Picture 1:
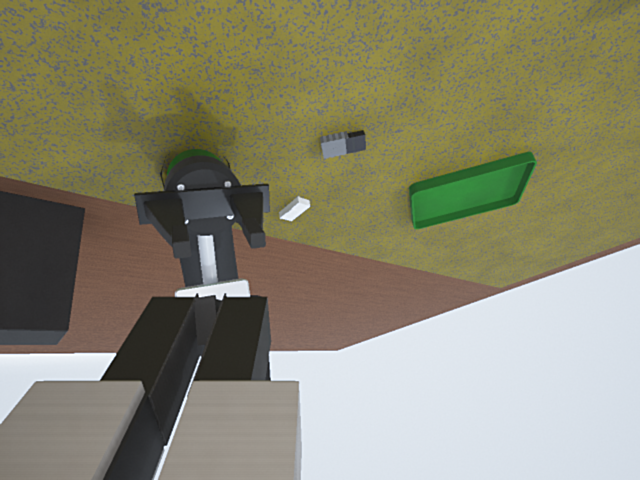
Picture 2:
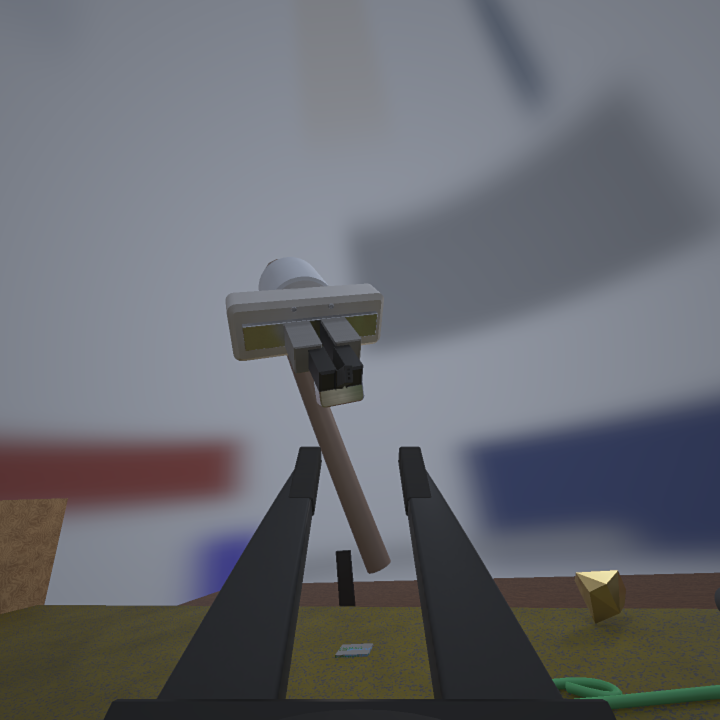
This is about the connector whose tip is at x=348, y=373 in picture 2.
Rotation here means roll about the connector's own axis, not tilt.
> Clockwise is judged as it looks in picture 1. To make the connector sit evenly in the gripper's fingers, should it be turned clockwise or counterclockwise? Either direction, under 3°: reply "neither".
Clockwise
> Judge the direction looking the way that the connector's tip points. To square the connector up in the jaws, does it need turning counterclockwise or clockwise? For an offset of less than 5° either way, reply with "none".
Clockwise
